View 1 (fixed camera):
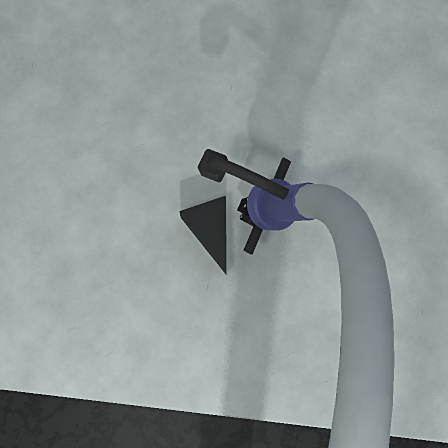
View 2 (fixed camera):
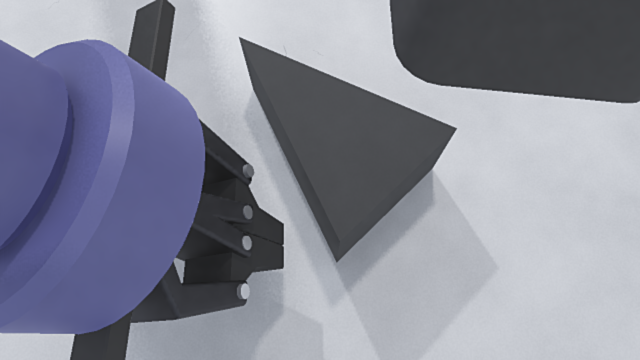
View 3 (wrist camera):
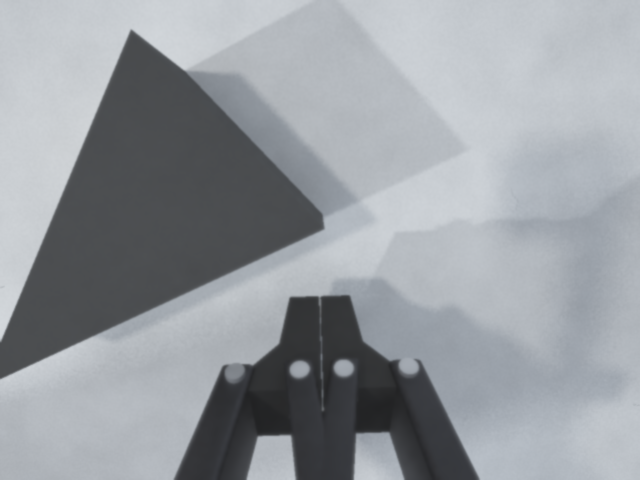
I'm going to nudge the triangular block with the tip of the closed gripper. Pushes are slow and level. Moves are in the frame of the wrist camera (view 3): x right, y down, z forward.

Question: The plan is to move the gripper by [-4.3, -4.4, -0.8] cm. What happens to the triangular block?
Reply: It slides, and turns counterclockwise by about 40° (seen from above).
